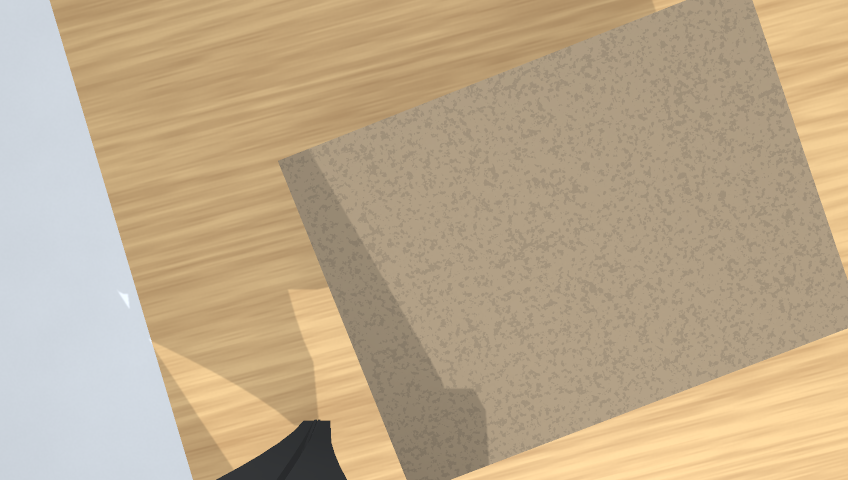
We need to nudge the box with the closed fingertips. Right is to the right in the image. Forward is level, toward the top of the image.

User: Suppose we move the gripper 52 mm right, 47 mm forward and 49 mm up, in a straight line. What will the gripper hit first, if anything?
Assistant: The box
